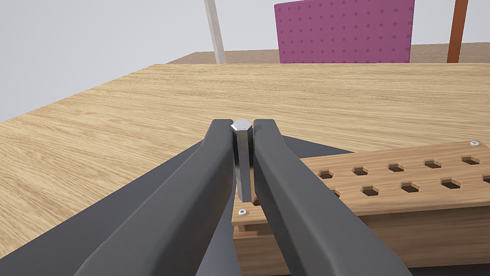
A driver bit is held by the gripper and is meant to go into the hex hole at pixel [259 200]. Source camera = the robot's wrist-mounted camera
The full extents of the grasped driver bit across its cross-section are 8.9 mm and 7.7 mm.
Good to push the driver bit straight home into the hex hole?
No. Swing the driver bit's upper end 5 degrees left and 10 degrees away from the camera, pivoting on its lower end. Roll it 4 degrees clockwise, as seen from its upper end. Move the driver bit 5.9 mm right and 10.1 mm away from the camera. Then guide it straight in.
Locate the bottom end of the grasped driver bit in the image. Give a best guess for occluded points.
(247, 197)
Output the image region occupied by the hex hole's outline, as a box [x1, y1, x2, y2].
[251, 195, 266, 205]
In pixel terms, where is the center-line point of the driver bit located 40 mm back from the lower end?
(242, 131)
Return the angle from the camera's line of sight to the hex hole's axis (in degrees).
51 degrees
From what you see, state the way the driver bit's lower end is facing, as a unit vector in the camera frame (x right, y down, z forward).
[0.06, 0.80, 0.59]
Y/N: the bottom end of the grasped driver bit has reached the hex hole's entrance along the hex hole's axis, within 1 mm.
no
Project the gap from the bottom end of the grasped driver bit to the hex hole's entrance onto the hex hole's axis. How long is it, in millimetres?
11.3 mm
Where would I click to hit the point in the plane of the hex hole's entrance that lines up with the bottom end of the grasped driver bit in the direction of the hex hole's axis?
(250, 214)
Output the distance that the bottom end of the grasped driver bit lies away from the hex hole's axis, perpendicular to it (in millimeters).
11.6 mm
